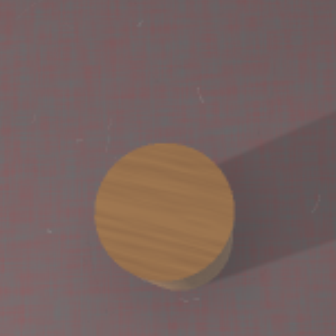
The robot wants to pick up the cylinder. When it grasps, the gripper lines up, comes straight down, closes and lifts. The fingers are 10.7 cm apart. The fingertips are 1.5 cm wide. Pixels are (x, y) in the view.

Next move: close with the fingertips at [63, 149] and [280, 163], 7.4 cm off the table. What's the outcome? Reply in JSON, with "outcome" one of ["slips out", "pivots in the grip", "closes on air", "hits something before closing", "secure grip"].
{"outcome": "slips out"}
